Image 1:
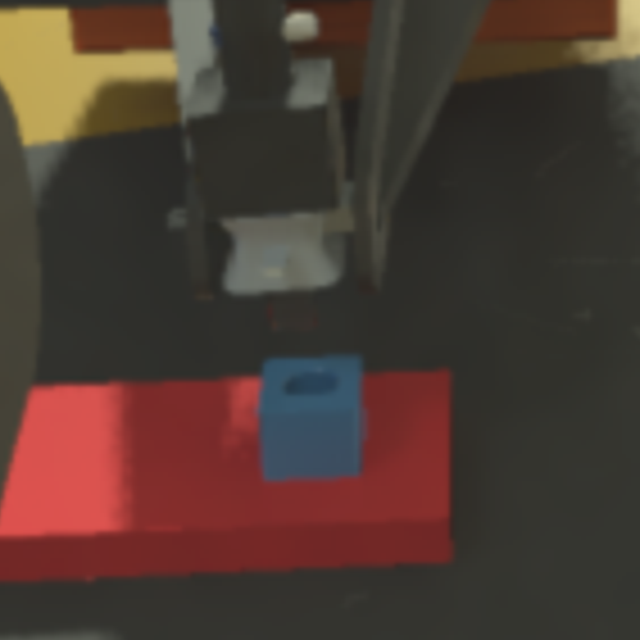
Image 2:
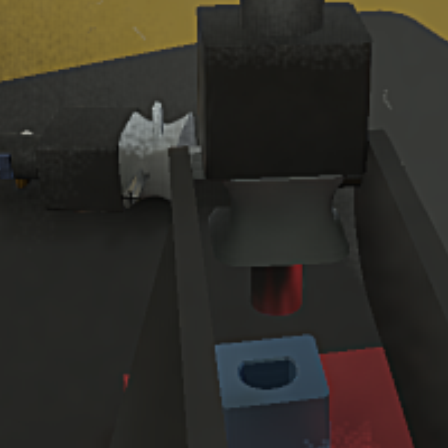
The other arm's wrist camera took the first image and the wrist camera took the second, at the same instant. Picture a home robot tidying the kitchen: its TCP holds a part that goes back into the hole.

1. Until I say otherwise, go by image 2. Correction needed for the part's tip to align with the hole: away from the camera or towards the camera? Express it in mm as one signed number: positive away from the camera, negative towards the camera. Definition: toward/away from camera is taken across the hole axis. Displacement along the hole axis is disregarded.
-0.3
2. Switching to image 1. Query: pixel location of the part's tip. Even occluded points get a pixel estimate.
(295, 322)
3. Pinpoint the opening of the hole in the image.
(310, 384)
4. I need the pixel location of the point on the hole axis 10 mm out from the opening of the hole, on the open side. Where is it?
(304, 313)
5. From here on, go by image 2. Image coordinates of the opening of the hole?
(268, 370)
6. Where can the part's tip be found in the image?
(276, 302)
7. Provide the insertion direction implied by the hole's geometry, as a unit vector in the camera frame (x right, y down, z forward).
[0.07, 0.90, 0.42]
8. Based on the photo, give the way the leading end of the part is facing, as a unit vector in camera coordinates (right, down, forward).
[0.01, 0.92, 0.40]
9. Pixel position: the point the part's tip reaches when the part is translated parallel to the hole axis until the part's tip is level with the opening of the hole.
(279, 368)
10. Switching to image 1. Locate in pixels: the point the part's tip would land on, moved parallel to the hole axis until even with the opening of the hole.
(299, 385)
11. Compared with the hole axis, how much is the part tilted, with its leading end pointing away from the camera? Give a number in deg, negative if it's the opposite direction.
1
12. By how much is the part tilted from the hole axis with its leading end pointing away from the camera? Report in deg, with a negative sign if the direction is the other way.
1
